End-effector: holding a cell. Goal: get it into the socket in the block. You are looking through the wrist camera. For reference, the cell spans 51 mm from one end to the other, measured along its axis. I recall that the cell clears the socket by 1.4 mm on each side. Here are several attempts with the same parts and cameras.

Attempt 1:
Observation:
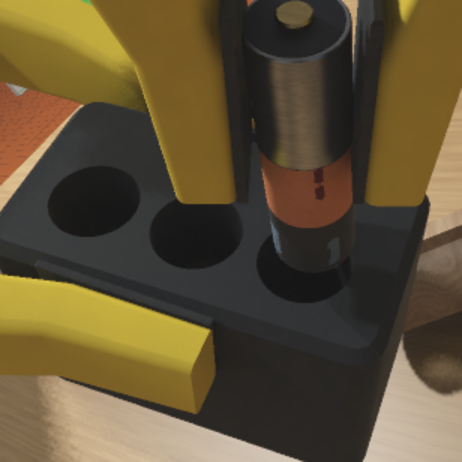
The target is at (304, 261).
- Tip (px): (314, 239)
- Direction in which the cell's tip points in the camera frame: [0.05, 0.58, 0.82]

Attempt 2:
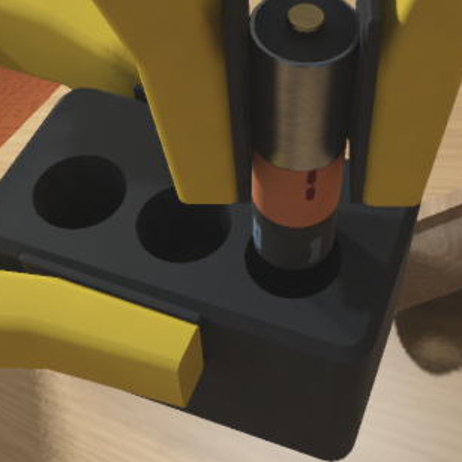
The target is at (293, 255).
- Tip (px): (293, 236)
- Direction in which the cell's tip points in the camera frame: [-0.05, 0.55, 0.83]

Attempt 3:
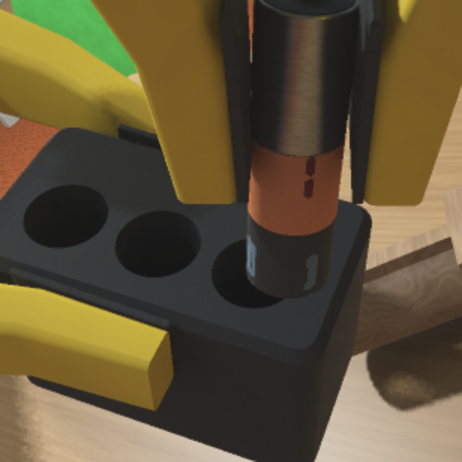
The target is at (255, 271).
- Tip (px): (288, 270)
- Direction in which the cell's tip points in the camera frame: [-0.07, 0.78, 0.62]

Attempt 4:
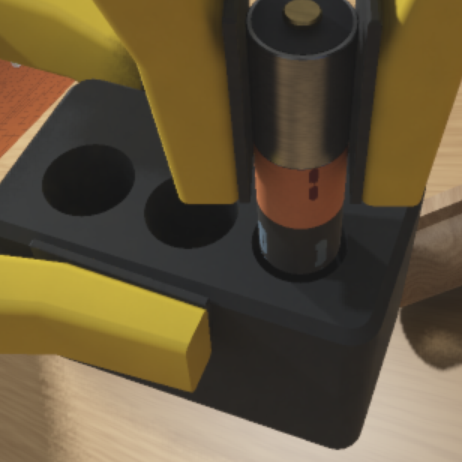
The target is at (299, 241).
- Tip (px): (299, 240)
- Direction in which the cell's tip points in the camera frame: [-0.02, 0.59, 0.81]

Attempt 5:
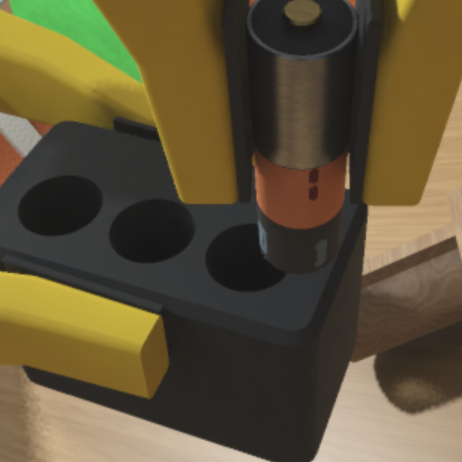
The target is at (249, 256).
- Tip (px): (299, 240)
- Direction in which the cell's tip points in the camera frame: [-0.02, 0.59, 0.81]

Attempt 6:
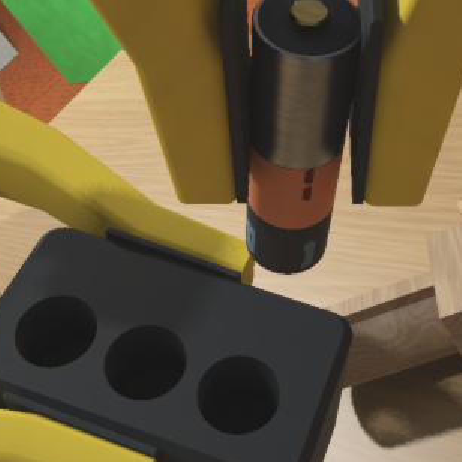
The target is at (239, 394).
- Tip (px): (286, 240)
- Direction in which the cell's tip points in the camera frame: [-0.08, 0.59, 0.80]

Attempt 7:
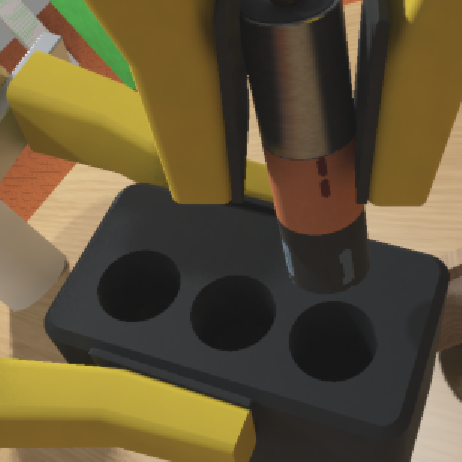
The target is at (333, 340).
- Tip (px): (329, 265)
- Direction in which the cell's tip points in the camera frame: [0.12, 0.74, 0.66]

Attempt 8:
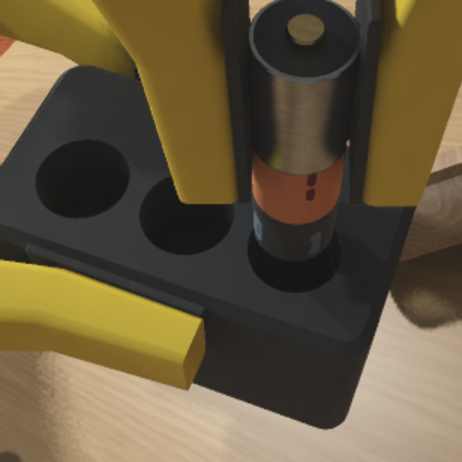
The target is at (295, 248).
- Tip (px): (293, 226)
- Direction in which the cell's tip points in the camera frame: [-0.05, 0.49, 0.87]
